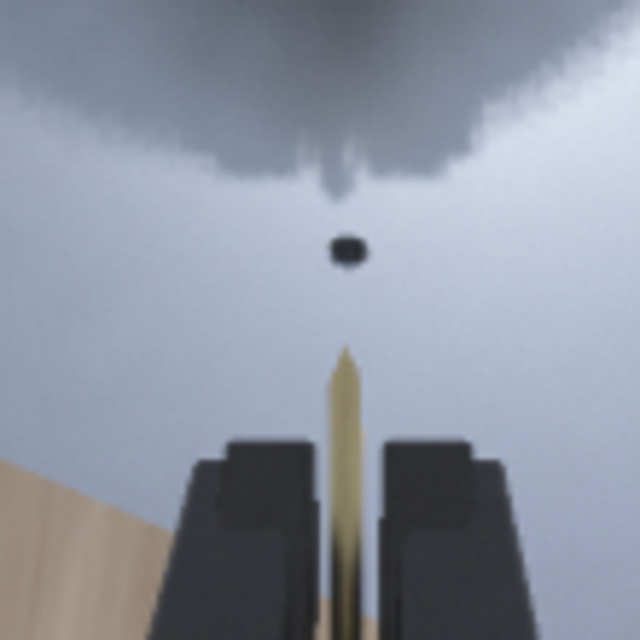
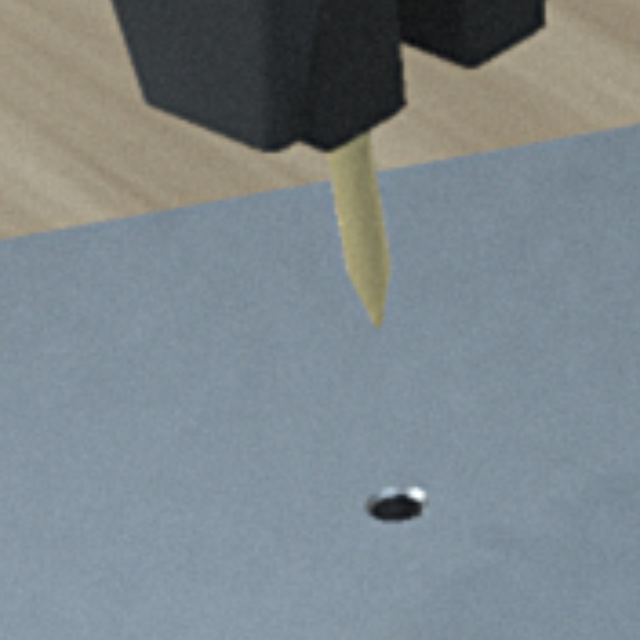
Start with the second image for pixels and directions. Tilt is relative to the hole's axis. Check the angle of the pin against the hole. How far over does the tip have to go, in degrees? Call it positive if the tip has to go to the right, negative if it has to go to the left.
-2°
